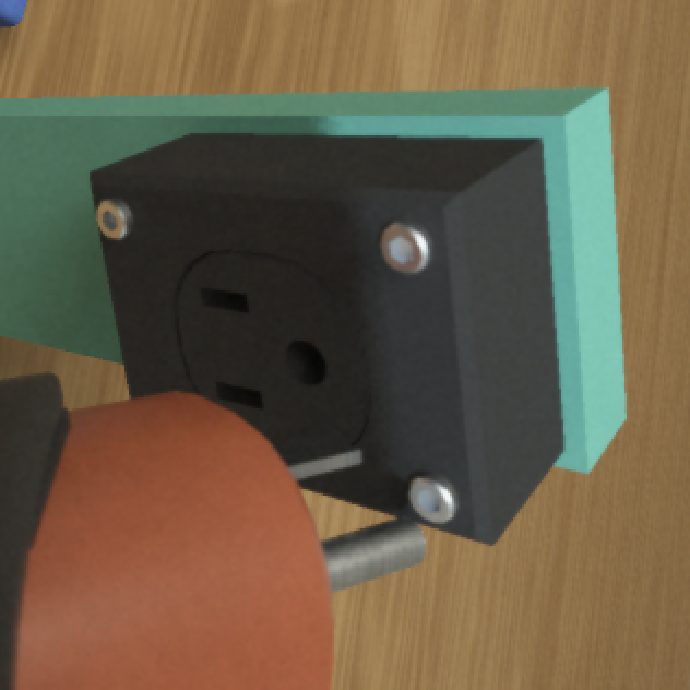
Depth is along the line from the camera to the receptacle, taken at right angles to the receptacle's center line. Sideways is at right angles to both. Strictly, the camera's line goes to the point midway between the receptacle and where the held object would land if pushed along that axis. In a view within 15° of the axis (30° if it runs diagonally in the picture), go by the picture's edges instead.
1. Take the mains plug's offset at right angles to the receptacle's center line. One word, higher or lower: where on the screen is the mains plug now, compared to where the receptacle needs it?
lower
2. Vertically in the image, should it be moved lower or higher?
Higher
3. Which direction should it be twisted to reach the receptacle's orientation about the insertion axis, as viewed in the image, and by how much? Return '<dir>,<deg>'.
clockwise,3
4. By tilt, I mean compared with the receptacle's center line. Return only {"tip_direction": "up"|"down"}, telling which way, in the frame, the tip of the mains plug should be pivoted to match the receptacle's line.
{"tip_direction": "up"}
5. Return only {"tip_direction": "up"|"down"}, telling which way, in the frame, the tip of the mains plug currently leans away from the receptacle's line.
{"tip_direction": "down"}
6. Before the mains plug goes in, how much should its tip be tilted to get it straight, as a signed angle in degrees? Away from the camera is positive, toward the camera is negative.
+7°
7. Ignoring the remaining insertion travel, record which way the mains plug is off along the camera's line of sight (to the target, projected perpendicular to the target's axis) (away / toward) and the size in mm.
Toward, 2 mm
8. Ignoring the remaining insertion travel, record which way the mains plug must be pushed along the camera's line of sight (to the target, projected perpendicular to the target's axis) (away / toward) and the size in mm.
Away, 2 mm
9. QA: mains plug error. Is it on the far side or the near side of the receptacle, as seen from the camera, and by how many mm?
Near side, 2 mm
